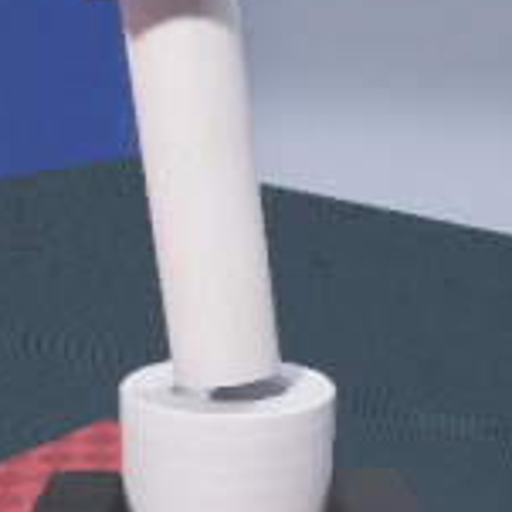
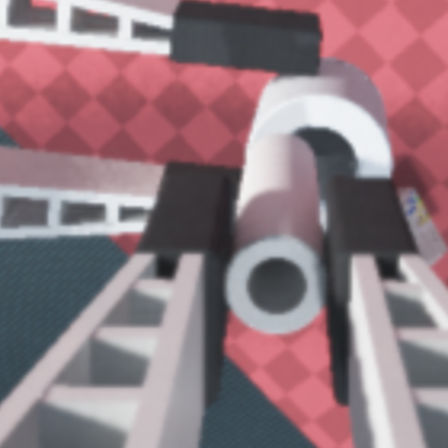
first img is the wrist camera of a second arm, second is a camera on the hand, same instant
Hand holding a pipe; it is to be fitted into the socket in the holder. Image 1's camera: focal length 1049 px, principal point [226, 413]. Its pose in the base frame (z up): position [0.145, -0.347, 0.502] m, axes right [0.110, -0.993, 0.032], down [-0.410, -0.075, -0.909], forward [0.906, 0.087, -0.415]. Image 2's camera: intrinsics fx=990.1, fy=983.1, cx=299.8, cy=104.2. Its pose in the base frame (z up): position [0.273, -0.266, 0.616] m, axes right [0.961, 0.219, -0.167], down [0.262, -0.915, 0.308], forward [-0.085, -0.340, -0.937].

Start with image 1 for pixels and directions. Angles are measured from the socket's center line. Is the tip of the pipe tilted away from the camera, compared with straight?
No
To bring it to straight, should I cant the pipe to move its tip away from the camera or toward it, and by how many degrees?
Tip away from the camera, 2.2°
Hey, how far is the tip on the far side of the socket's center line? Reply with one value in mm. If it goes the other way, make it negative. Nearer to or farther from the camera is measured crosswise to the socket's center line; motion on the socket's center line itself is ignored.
-6.6
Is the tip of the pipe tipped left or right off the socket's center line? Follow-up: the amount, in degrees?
Right, 7.8°
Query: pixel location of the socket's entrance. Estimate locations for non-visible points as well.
[227, 383]
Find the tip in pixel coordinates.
[227, 373]
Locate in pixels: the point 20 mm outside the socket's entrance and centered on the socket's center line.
[229, 219]
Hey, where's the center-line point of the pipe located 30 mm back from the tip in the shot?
[192, 107]
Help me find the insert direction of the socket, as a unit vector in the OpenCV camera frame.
[-0.01, 0.95, 0.30]
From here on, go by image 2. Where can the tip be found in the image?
[280, 166]
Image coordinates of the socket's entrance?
[318, 165]
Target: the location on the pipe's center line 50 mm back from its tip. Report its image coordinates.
[277, 259]
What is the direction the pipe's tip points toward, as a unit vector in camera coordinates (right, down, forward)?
[-0.01, -0.18, 0.98]
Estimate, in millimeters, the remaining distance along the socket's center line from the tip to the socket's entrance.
3.1 mm
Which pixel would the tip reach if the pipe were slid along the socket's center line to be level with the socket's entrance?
[281, 160]
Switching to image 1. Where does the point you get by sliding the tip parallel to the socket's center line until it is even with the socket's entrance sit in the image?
[227, 398]
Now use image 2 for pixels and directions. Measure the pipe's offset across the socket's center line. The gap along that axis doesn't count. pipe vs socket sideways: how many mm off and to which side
6.6 mm, left
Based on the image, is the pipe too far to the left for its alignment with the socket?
Yes
